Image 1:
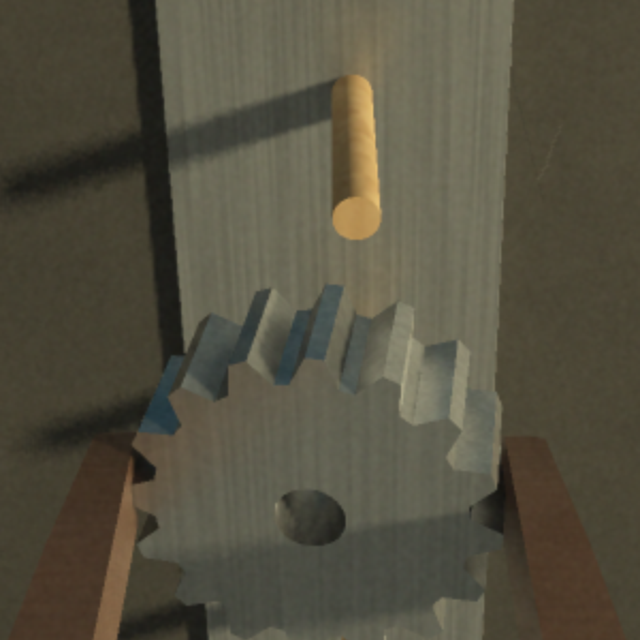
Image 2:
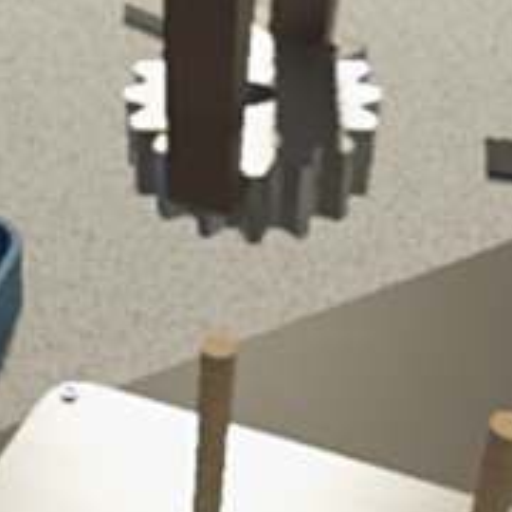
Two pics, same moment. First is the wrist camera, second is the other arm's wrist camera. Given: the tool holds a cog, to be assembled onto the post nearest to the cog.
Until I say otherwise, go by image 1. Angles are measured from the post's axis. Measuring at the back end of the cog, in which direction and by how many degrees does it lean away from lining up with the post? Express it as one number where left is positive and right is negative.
+9°
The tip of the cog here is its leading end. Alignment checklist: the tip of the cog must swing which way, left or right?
left
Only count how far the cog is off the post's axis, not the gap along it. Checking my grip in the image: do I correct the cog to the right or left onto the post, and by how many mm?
Right, 4.2 mm
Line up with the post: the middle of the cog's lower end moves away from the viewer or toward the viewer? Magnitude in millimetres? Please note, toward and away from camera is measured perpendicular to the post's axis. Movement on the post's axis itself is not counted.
4.7 mm toward
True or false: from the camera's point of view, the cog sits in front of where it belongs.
False
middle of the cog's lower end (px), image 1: [329, 435]
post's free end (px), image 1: [356, 218]
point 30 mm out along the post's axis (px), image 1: [360, 328]
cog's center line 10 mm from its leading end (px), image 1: [316, 488]
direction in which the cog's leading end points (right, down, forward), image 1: [0.15, -0.47, 0.87]
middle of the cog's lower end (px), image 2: [250, 162]
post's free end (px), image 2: [218, 345]
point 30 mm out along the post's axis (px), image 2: [227, 220]
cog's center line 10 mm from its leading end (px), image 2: [251, 117]
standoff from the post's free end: 46.4 mm
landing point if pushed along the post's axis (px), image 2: [234, 364]
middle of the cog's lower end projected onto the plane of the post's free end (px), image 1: [329, 246]
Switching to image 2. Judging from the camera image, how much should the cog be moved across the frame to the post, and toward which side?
3.4 mm toward the left
